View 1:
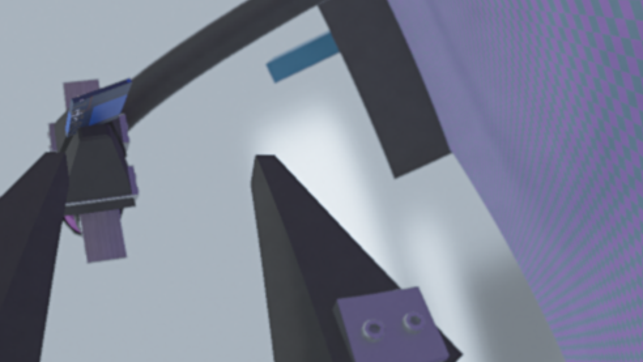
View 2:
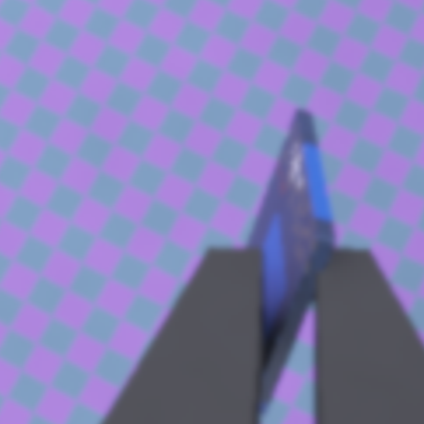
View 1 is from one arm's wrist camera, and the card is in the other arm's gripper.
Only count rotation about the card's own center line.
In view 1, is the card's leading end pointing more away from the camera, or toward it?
Toward

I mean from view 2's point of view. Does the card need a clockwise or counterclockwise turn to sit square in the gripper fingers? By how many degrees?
Counterclockwise, 18°

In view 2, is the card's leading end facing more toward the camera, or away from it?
Away

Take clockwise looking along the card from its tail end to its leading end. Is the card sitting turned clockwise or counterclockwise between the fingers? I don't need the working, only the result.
Clockwise
